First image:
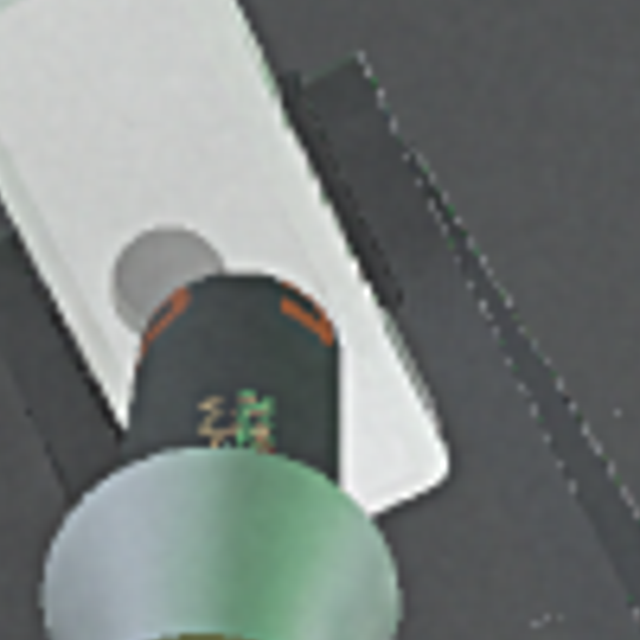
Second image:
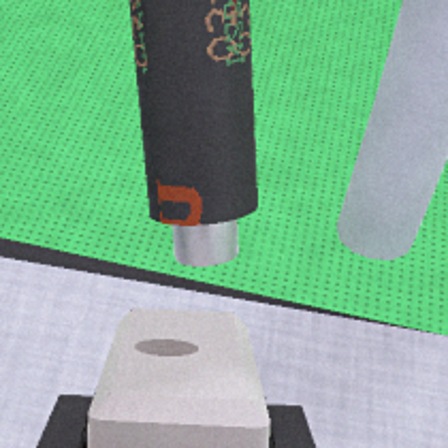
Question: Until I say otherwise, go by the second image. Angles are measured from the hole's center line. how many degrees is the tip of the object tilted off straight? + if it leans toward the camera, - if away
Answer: -8.6°

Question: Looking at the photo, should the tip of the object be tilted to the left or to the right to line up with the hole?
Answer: To the left.

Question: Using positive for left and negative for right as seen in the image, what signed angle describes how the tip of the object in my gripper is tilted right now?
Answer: -6.7°

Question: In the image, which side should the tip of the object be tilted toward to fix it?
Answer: Left

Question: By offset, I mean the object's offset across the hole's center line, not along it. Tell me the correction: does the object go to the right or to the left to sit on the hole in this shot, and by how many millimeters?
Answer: To the left, 4.4 millimeters

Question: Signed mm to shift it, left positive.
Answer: 4.4 mm

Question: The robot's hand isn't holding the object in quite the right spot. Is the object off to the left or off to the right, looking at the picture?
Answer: It's off to the right.

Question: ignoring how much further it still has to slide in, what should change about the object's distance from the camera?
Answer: make it farther
